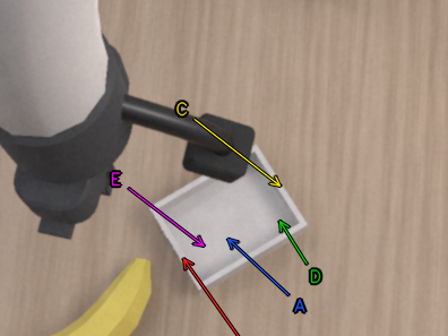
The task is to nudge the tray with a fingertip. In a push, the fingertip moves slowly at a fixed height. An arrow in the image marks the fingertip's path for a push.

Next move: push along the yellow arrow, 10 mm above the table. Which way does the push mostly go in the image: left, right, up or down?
right

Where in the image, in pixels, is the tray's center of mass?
[228, 220]

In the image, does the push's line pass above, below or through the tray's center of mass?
Above it

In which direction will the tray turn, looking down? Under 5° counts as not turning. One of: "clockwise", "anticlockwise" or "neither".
clockwise
